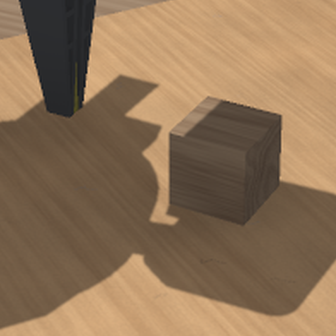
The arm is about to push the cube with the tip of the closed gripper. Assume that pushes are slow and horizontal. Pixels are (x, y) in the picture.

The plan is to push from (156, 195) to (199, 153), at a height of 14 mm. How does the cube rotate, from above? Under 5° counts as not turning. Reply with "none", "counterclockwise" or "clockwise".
clockwise
